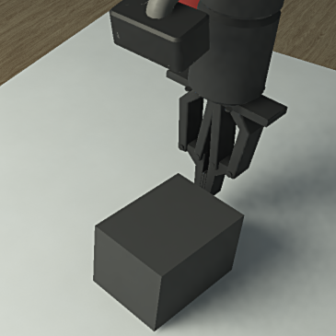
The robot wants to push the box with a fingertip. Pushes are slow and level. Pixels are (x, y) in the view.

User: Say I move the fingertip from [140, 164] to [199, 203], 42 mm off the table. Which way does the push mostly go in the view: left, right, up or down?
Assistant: right

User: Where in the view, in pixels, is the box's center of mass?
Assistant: [166, 248]

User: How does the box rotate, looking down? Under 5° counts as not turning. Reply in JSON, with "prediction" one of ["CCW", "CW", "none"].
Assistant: {"prediction": "CW"}
